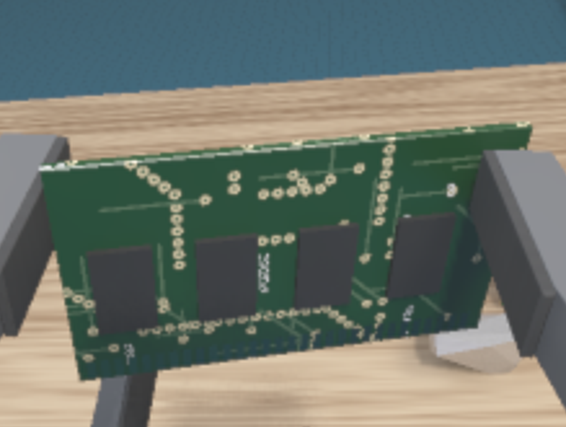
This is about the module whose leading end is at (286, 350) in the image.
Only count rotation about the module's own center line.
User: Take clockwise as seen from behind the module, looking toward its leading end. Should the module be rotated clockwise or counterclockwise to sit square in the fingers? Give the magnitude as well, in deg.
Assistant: Clockwise, 14 deg
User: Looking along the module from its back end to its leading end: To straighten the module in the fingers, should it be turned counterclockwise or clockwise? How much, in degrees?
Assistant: Clockwise, 14 deg
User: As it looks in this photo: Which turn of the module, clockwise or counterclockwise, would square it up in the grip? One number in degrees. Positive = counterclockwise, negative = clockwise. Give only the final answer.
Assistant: -14
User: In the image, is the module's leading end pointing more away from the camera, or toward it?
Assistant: Away
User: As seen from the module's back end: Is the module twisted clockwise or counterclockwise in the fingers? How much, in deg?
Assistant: Counterclockwise, 14 deg
